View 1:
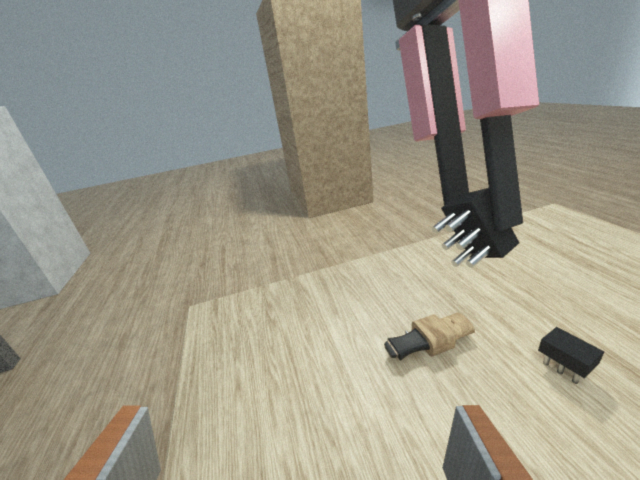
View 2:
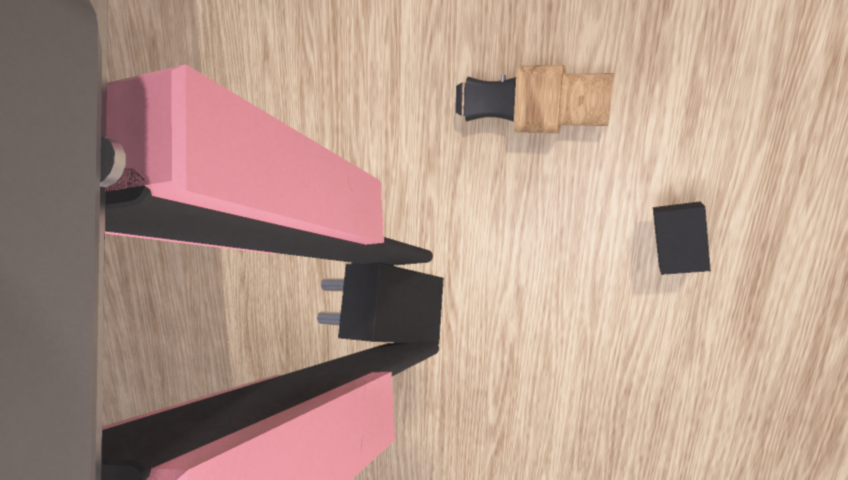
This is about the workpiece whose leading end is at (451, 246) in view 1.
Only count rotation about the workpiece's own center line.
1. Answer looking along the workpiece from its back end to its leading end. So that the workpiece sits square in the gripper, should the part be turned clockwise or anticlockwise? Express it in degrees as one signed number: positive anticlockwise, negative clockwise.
8
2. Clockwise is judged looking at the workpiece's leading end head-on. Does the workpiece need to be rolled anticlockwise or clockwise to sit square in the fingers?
Clockwise
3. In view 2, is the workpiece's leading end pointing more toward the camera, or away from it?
Away
